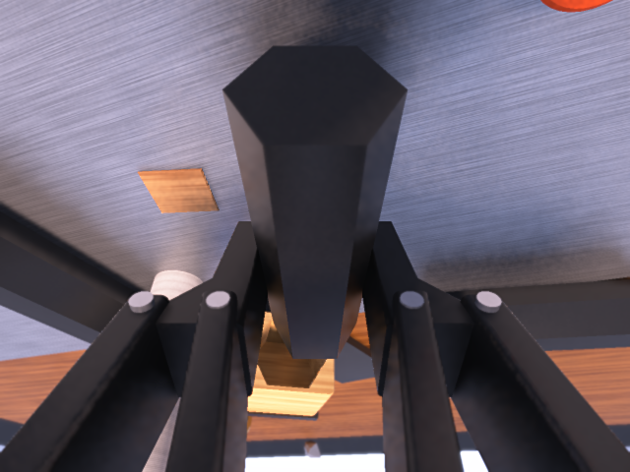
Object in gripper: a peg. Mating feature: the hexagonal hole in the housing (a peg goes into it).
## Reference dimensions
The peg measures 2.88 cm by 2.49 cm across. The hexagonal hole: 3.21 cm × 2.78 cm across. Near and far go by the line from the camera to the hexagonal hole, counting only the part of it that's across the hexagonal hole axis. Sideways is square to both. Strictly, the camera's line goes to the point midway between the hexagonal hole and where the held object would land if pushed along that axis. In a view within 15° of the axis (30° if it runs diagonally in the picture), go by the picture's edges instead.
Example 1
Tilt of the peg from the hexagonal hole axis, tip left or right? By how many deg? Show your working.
Tip at (315, 323)
50 mm back along its center line: (315, 242)
If it were straight, that would be at (356, 239)
The difference has a component of 36.0 px left
At about 4.08 px/mm, that's 36.0 / 4.08 = 8.8 mm
Its tail end leans asin(8.8 / 50) = 10° that way, so its tip points right
Answer: 10° right
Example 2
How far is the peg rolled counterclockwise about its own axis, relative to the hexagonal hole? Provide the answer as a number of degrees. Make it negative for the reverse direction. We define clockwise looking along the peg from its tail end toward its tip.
1
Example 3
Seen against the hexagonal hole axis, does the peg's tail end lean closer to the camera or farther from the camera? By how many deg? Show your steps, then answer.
Tip at (315, 323)
50 mm back along its center line: (315, 242)
If it were straight, that would be at (356, 239)
The difference has a component of 18.1 px closer to the camera
At about 3.16 px/mm, that's 18.1 / 3.16 = 5.7 mm
Its tail end leans asin(5.7 / 50) = 7° that way, so its tip points farther from the camera
Answer: 7° closer
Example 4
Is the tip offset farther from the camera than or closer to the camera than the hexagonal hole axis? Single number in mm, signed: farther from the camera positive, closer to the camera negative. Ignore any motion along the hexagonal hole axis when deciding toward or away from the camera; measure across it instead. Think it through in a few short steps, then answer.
Tip at (315, 323), hexagonal hole at (290, 350)
Gap along the axis ≈ 26.4 mm
Pushed straight in, it lands at (301, 350)
Its miss has a component of 4.9 px farther from the camera
Scale that way ≈ 2.41 px/mm
Offset = 4.9 / 2.41 = 2.0 mm
Answer: 2.0
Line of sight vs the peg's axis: 22°
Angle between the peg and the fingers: 68°
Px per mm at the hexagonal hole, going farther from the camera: 2.4
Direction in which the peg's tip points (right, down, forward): [0.00, 0.57, 0.82]
